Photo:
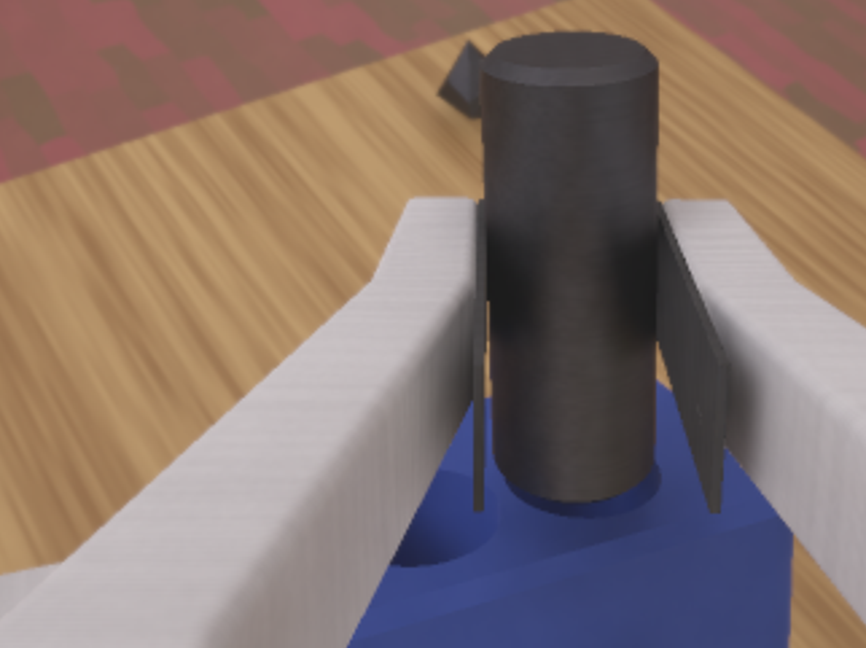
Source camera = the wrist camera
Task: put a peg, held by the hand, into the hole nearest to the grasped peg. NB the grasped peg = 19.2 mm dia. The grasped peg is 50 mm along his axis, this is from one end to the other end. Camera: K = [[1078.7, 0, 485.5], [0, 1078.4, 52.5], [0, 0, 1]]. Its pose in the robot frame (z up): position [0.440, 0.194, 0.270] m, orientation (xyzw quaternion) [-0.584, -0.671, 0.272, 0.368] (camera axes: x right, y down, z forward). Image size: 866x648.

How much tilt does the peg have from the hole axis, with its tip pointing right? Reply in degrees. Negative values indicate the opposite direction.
1
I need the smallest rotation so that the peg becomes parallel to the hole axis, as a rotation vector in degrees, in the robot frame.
[-1, -5, -1]
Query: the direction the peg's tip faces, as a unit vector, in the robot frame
[0.36, 0.21, -0.91]
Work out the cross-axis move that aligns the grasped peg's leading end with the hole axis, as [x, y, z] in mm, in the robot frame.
[-6.7, 1.9, -3.0]
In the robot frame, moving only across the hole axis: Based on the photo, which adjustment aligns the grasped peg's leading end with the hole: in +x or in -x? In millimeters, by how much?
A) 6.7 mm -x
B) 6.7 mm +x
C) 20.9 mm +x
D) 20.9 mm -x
A
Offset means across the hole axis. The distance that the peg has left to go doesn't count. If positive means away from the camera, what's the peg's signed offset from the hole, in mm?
-7.5 mm
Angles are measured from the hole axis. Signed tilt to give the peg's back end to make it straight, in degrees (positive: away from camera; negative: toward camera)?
+5°
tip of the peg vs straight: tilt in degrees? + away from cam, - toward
+5°
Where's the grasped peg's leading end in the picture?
[573, 459]
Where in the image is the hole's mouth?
[582, 472]
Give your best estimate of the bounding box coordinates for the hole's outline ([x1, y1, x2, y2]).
[503, 432, 661, 518]
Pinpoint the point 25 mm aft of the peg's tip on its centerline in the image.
[571, 266]
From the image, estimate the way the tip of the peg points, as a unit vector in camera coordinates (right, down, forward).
[0.03, 0.97, 0.25]
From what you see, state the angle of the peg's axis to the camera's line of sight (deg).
55
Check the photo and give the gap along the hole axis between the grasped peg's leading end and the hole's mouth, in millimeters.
6.0
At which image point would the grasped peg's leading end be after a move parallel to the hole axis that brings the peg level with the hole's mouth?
[573, 505]
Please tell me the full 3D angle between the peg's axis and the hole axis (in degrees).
5
